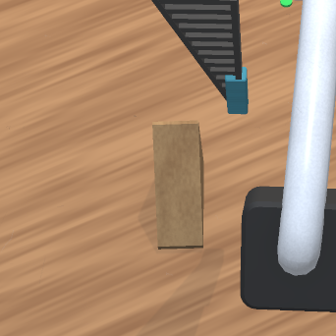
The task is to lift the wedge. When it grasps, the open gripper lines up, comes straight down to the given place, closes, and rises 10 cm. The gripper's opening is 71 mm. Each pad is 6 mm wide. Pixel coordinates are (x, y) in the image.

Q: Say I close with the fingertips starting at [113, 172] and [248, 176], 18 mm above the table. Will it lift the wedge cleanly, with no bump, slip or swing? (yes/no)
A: yes
